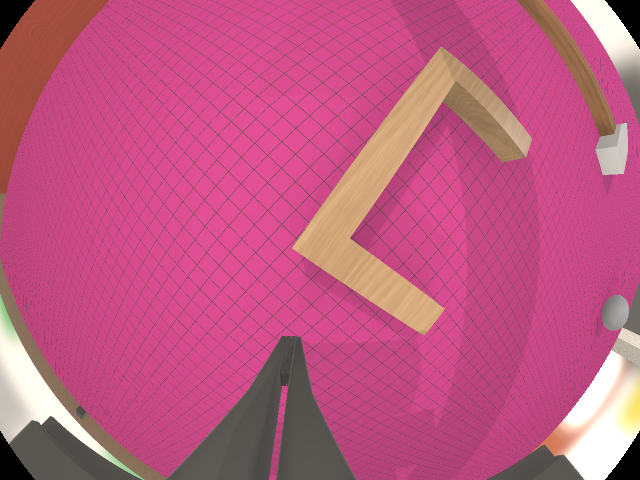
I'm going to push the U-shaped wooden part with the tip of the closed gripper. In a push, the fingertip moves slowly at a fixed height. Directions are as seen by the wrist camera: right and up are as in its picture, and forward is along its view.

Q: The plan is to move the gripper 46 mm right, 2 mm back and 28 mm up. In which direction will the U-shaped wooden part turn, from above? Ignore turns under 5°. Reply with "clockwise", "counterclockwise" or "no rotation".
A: counterclockwise
